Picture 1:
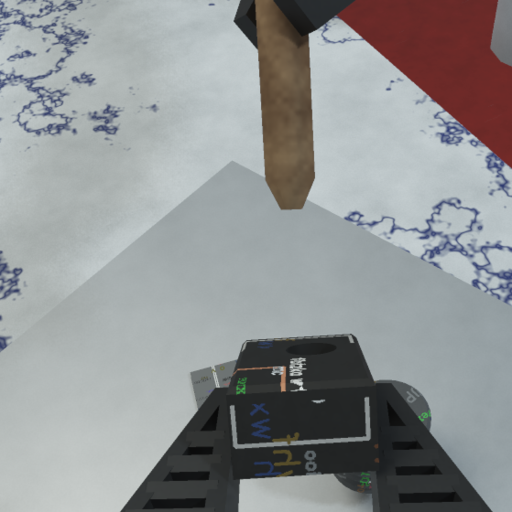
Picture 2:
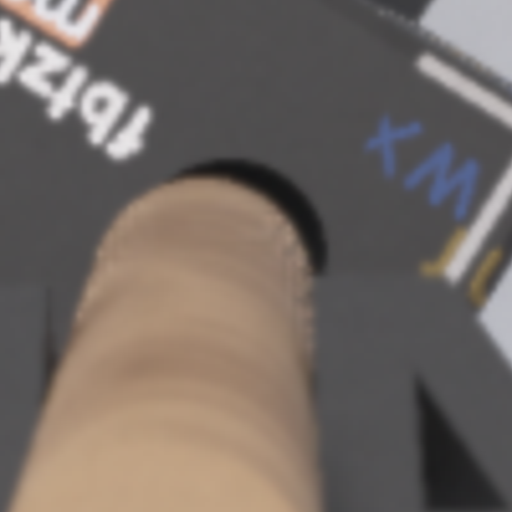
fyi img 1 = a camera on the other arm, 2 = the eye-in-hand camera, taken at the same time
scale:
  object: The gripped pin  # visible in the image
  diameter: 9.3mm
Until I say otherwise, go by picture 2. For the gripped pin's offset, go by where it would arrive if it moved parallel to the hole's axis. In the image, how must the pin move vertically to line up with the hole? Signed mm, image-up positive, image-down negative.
-3 mm
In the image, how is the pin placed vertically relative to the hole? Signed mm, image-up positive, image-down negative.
+3 mm
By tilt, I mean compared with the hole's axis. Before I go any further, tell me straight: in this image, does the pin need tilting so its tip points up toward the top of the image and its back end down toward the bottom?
No
